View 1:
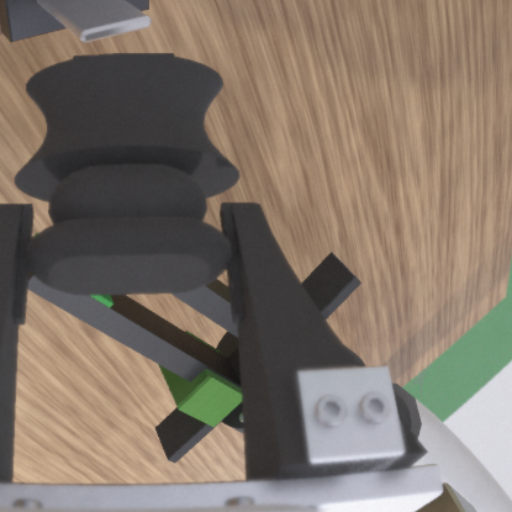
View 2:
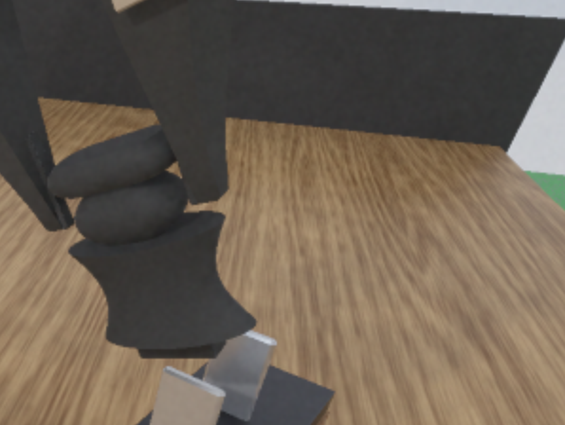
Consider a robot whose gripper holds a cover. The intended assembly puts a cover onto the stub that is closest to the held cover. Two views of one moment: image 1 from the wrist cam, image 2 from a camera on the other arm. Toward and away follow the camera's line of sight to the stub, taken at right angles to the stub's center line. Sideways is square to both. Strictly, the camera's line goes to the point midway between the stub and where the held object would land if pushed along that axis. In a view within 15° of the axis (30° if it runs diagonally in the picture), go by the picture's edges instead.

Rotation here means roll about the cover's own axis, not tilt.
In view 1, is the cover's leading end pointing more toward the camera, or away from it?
away
